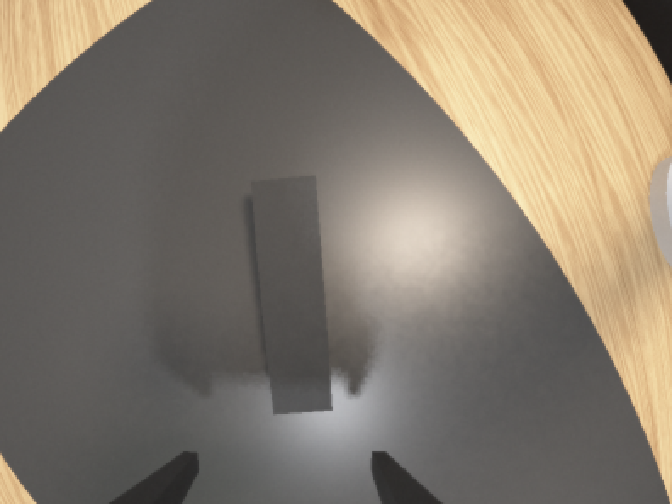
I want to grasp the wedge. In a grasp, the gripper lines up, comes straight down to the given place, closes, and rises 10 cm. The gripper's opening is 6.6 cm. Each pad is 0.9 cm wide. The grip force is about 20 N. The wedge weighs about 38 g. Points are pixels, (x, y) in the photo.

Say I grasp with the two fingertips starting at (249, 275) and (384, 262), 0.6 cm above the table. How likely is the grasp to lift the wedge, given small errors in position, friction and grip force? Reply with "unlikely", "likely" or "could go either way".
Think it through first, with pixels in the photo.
Way in: clear.
The fingers overlap it by 1.0 cm from their tips.
Width at the pads: 2.9 cm
Once gripped, the pads press on it head-on.
Weight: about 38 g
Center of mass: (291, 271), 0.1 cm horizontally from the middle of where it's gripped
The pads can hold that.
Answer: likely
